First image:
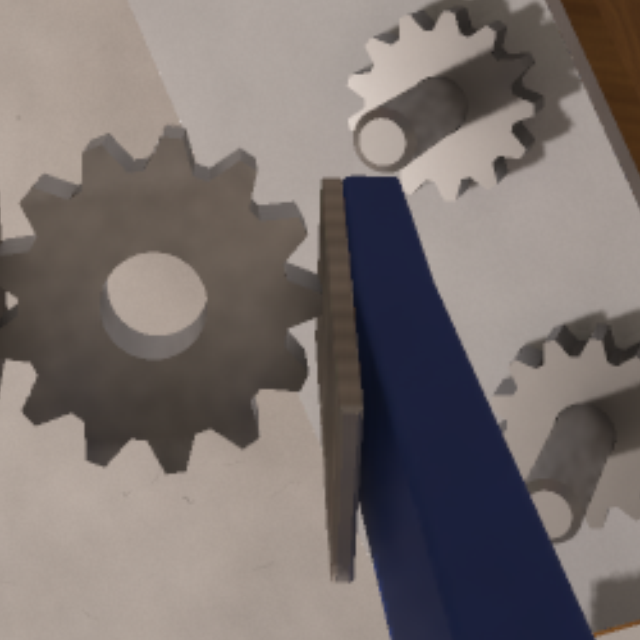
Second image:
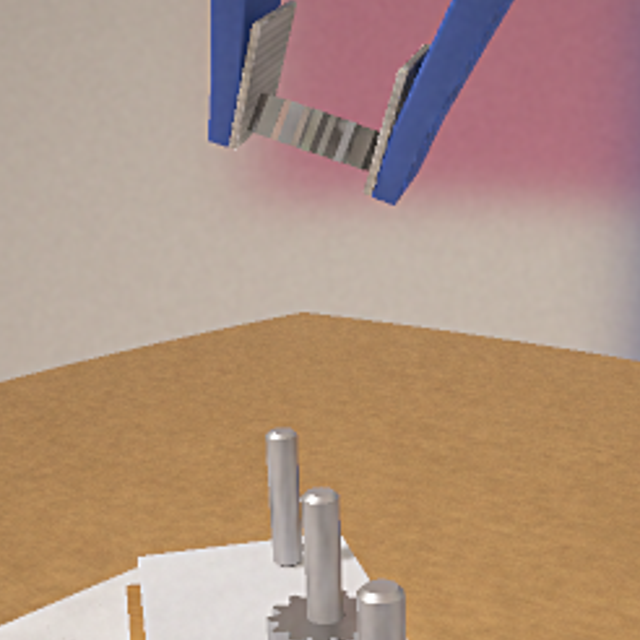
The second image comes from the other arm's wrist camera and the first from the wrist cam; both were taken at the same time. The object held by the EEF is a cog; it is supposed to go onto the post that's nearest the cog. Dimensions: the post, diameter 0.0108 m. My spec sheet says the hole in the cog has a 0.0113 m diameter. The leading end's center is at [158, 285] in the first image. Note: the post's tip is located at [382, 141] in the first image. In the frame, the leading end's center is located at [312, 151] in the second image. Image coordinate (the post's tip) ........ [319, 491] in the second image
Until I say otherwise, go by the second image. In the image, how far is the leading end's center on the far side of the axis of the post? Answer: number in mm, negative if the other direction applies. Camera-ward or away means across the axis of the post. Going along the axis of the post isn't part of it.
0.1
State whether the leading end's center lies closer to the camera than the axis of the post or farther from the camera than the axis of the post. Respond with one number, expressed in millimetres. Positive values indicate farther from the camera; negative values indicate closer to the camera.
0.1
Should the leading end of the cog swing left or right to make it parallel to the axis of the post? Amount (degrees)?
Right, 21 degrees
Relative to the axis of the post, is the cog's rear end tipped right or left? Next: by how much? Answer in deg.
Right, 21 degrees
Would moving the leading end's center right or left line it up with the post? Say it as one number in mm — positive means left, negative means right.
0.1
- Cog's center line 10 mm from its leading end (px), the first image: [153, 305]
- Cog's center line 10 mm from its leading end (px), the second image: [325, 115]
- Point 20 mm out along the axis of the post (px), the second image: [317, 422]
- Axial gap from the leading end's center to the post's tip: 93.4 mm
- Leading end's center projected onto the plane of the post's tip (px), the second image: [320, 491]
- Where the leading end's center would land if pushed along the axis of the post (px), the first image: [382, 141]
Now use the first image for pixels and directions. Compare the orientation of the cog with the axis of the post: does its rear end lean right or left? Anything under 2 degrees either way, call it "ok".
Right
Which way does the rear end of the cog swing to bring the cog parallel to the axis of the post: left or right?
Left
